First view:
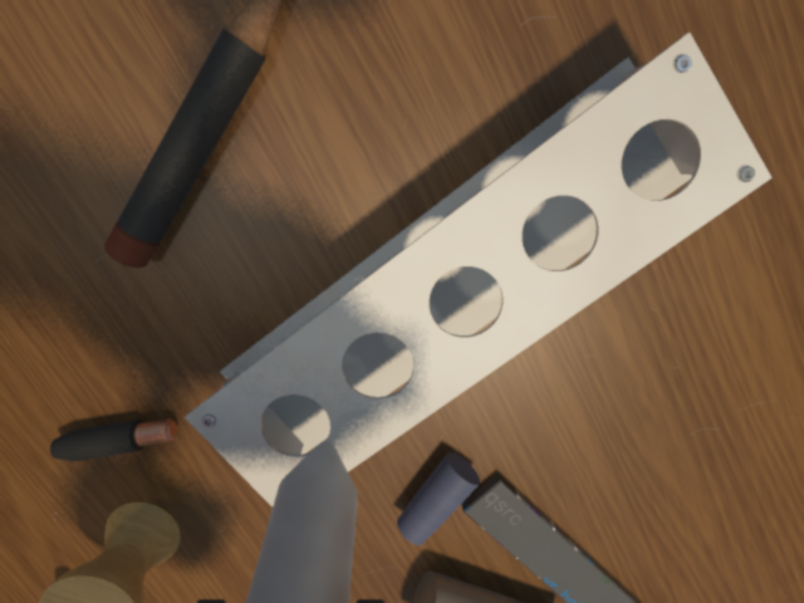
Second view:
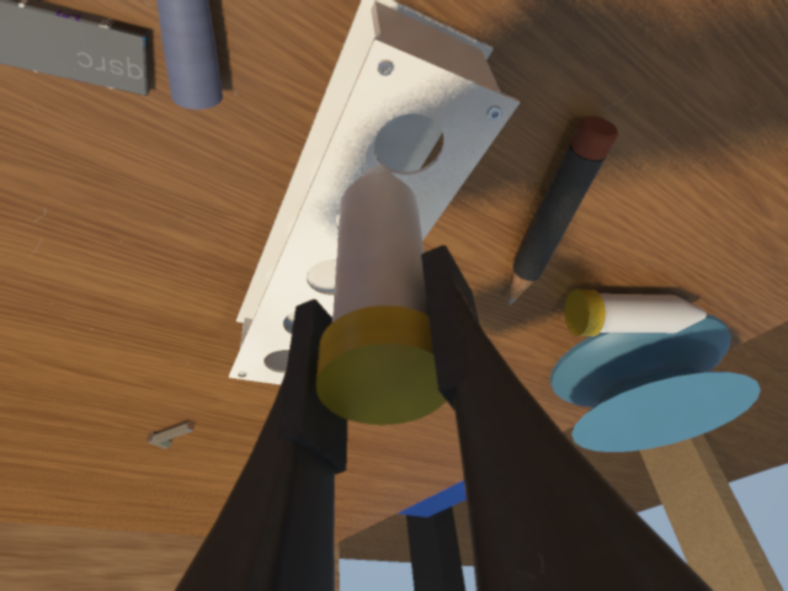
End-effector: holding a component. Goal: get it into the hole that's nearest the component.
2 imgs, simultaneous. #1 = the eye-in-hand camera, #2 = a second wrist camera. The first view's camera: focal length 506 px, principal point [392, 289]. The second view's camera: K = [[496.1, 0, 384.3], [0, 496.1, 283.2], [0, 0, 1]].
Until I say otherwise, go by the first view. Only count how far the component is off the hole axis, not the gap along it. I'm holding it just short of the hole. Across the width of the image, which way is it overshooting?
To the right.

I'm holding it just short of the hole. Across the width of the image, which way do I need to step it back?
To the left.

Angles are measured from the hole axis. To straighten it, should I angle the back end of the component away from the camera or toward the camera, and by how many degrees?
Toward the camera, 7.6 degrees

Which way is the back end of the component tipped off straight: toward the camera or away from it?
The back end is tipped away from the camera.
